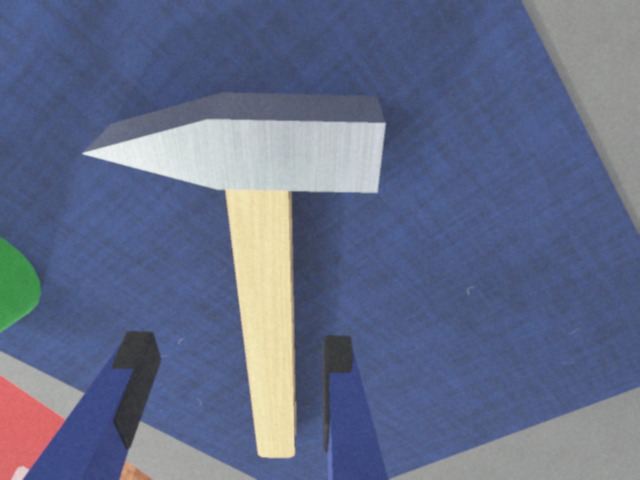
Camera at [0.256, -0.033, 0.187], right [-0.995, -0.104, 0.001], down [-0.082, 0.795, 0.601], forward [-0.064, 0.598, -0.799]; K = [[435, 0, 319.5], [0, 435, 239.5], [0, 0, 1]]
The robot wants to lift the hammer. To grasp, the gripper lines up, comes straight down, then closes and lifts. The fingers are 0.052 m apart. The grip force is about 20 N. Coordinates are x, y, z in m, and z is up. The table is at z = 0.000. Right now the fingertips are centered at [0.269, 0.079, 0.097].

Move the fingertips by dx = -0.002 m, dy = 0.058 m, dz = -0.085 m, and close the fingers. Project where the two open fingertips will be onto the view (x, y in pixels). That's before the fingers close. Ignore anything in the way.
[219, 292] and [313, 294]

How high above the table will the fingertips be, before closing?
0.012 m

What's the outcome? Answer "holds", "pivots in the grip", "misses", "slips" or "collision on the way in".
pivots in the grip
